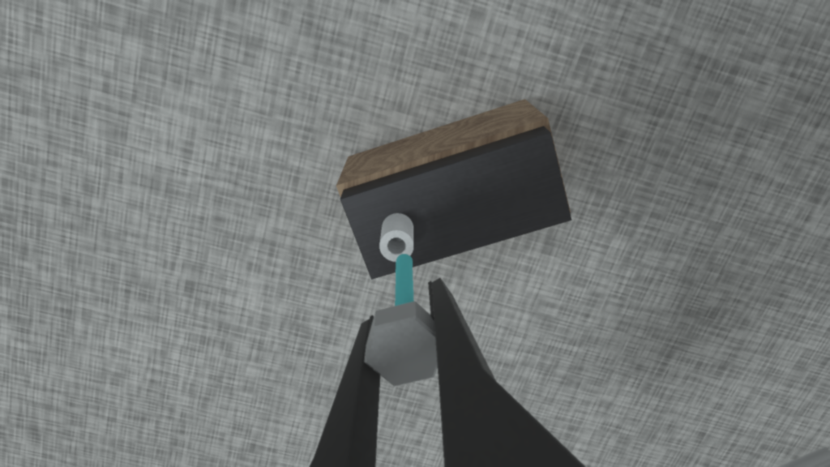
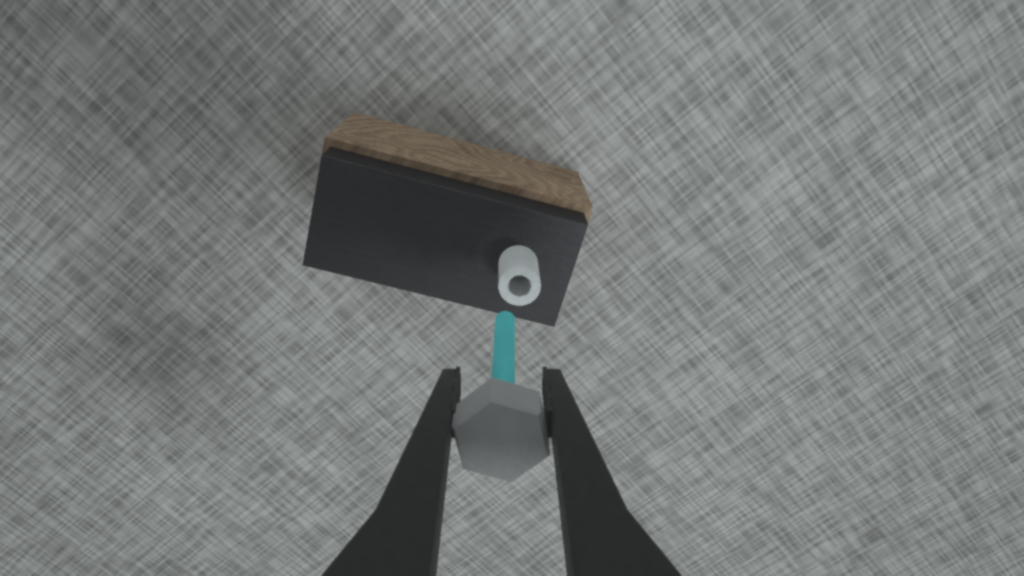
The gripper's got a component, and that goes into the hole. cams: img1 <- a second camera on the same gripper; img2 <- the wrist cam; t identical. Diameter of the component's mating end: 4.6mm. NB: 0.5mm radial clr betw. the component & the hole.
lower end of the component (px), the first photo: (404, 261)
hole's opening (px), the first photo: (396, 246)
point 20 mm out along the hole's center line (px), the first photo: (394, 273)
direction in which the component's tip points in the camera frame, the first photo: [-0.01, -0.35, 0.94]
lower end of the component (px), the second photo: (505, 320)
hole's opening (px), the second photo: (519, 286)
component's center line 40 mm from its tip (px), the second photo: (502, 418)
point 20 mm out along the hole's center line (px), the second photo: (521, 320)
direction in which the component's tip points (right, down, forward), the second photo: [0.02, -0.39, 0.92]
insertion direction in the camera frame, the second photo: [0.00, -0.38, 0.92]
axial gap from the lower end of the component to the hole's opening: 17.8 mm
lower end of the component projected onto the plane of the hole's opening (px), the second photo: (504, 289)
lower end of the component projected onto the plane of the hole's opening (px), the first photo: (404, 237)
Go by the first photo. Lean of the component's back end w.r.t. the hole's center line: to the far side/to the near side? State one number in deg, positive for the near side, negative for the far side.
1
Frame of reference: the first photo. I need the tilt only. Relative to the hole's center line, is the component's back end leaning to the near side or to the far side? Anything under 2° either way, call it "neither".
neither
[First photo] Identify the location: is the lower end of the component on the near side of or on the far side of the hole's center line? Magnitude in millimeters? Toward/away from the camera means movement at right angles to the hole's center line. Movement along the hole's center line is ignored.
near side, 3.0 mm
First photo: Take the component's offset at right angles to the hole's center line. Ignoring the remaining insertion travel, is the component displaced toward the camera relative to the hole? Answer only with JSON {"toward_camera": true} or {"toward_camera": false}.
{"toward_camera": true}
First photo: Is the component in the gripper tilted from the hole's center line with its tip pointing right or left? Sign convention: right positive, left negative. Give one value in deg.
-1
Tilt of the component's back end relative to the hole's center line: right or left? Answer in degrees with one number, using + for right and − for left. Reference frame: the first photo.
1
